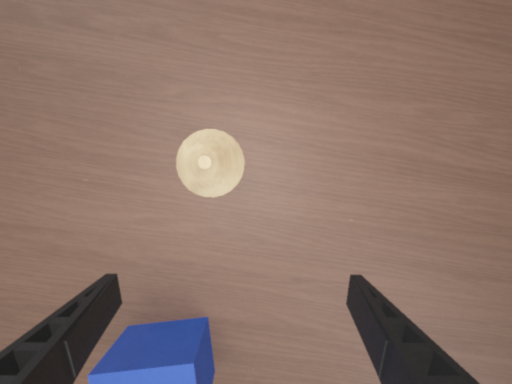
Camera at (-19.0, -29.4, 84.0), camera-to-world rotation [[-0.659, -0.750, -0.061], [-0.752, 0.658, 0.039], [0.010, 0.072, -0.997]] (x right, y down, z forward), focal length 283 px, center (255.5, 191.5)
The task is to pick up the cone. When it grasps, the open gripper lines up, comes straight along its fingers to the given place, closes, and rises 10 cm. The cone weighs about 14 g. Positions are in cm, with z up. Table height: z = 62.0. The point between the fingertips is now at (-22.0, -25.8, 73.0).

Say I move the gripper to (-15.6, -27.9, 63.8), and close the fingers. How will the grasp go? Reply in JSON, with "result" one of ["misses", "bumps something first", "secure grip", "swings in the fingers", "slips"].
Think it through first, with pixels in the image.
Open fingertips: (141, 149) and (269, 150)
Their height above the table: 1.8 cm
Way in: clear.
The fingers overlap it by 1.1 cm from their tips.
They meet a corner or a slope.
That's too steep for friction to hold.
Answer: {"result": "slips"}

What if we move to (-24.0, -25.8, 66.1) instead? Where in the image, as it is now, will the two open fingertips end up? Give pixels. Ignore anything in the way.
(191, 267) and (332, 268)

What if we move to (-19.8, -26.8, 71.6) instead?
(117, 224) and (323, 225)

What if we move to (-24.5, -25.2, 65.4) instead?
(193, 273) and (327, 274)

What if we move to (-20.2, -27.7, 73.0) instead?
(126, 223) and (357, 225)

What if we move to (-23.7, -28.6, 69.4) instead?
(214, 250) and (386, 250)

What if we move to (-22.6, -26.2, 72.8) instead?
(141, 289) and (363, 290)

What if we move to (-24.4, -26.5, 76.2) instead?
(147, 377) and (456, 377)
